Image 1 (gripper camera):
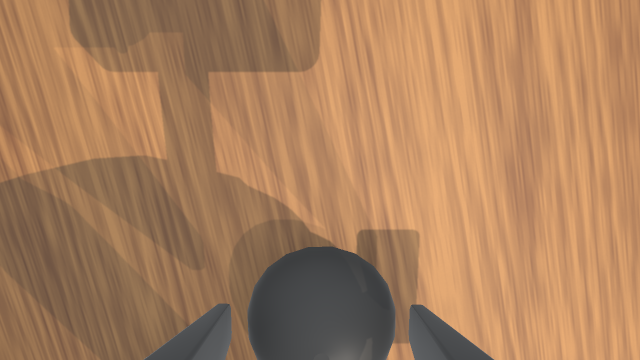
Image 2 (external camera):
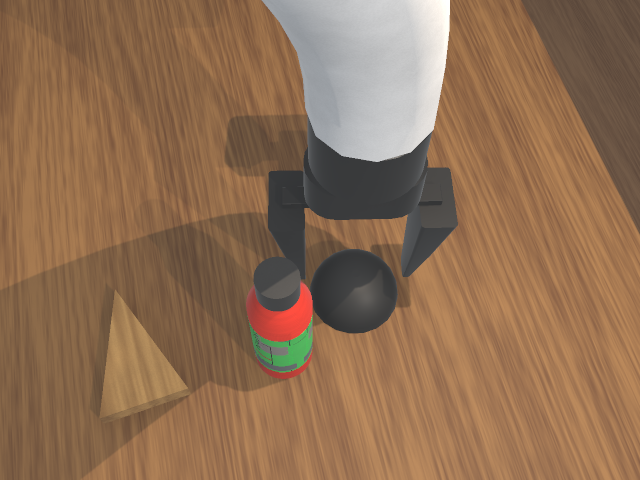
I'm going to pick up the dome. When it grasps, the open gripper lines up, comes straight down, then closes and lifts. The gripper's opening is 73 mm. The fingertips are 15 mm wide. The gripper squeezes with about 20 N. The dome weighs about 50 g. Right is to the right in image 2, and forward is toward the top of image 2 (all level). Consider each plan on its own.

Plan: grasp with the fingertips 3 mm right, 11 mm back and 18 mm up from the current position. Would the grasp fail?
Yes.

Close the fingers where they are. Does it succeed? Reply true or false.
false

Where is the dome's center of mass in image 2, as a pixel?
(354, 285)

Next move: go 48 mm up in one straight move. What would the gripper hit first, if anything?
Nothing

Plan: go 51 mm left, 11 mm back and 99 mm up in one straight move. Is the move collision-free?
Yes.
